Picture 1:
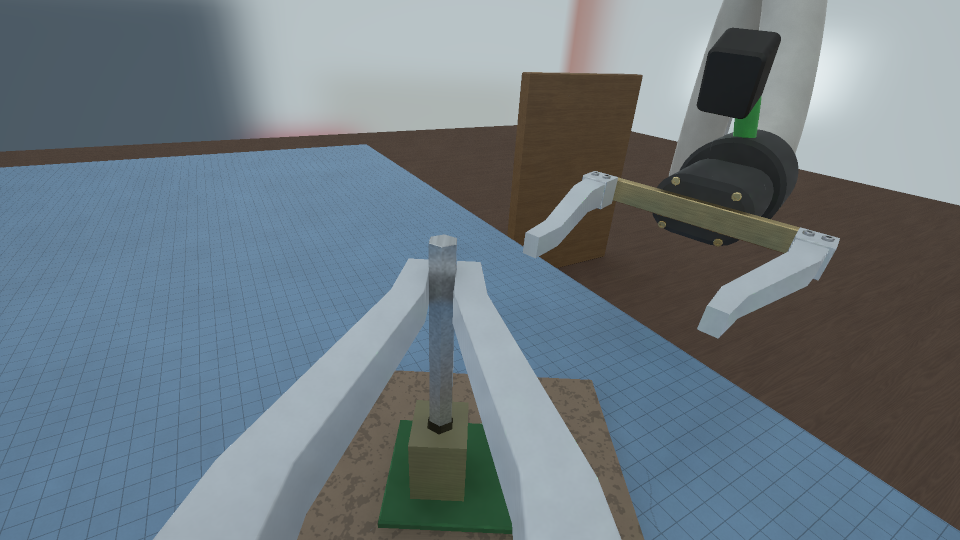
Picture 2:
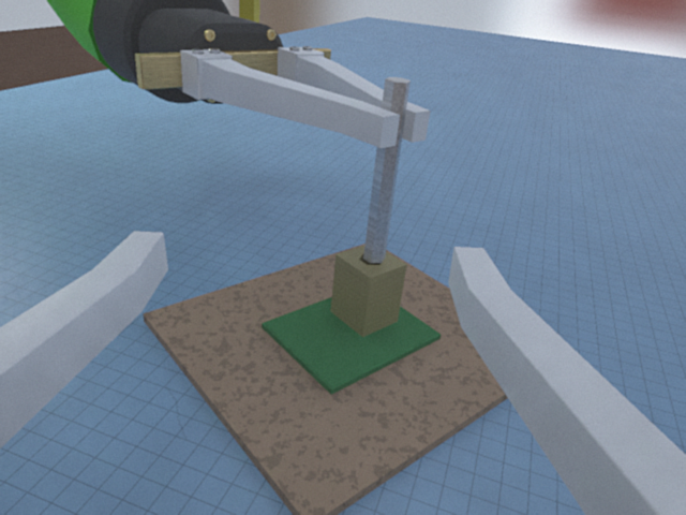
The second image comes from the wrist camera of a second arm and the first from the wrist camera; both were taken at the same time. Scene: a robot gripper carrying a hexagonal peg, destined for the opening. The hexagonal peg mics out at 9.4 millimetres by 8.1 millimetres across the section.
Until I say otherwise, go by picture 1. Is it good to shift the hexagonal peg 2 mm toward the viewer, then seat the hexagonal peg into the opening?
Yes. It's already straight, so go ahead.
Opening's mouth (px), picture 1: [440, 423]
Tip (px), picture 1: [440, 416]
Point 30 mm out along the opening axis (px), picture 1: [440, 361]
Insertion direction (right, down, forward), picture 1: [-0.04, 0.88, 0.47]
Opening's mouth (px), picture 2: [371, 259]
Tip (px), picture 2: [374, 258]
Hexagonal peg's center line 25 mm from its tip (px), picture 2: [381, 204]
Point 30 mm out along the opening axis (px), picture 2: [379, 194]
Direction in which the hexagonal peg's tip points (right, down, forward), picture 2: [-0.09, 0.87, 0.49]
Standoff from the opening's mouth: 1 mm
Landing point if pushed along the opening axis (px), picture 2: [373, 261]
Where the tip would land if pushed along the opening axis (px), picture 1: [440, 419]
